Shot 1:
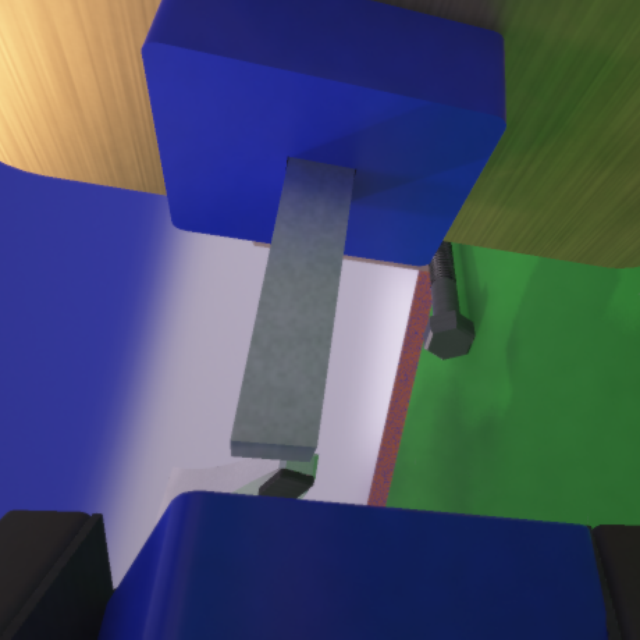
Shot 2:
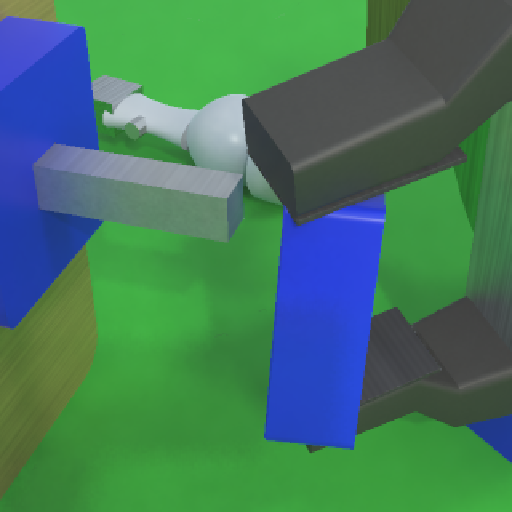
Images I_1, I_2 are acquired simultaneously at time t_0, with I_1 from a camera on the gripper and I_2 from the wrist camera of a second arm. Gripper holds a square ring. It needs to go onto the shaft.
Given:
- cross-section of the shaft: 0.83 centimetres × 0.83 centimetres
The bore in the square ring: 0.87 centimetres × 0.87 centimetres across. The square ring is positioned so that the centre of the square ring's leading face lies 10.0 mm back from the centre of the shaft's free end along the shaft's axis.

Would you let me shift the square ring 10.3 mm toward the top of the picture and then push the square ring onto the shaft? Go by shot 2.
Not yet. Tilt the square ring's tail end 4 degrees toward the bottom of the picture and 11 degrees nearer to the camera, pivoting on its leading end. Turn it 13 degrees anticlockwise, as seen from its tail end. Then make that move, and guide it straight on.
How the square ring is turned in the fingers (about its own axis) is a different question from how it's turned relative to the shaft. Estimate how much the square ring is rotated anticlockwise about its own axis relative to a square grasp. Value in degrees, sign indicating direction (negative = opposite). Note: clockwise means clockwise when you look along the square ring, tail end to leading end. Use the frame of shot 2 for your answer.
-27
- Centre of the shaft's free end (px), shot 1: (272, 452)
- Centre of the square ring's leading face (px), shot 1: (335, 568)
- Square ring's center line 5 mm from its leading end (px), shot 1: (332, 624)
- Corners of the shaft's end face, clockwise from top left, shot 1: (230, 440), (317, 447), (309, 462), (231, 456)
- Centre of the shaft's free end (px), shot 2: (235, 208)
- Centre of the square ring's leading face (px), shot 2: (282, 280)
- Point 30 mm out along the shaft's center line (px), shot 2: (414, 239)
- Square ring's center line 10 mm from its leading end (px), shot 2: (343, 287)
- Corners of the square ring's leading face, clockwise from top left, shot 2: (300, 133), (281, 337), (263, 444), (284, 202)
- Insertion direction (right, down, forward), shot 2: [-0.96, -0.19, 0.18]
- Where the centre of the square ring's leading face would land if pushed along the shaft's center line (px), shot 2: (225, 270)
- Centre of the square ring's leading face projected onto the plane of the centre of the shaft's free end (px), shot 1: (346, 467)
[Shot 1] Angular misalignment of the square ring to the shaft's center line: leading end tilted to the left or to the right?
Left
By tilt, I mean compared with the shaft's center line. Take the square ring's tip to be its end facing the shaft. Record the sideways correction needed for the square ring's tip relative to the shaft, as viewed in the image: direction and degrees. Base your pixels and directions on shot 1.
Right, 3°
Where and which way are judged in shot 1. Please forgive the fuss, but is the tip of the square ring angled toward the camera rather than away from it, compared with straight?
No
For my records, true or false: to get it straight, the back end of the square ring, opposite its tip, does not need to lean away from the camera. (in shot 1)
False
